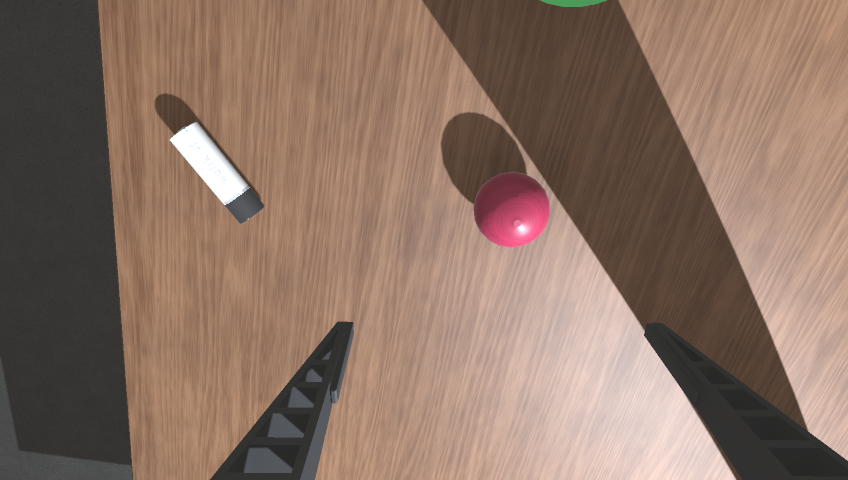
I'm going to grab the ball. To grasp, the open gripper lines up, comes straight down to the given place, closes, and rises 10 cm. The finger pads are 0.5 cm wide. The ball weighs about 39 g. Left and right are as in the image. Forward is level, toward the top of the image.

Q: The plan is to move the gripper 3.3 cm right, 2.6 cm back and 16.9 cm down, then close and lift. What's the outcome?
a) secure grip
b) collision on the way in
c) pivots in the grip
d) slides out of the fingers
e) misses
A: a

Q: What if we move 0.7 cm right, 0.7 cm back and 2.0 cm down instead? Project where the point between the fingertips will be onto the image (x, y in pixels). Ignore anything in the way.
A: [509, 312]

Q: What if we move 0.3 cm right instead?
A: [507, 329]
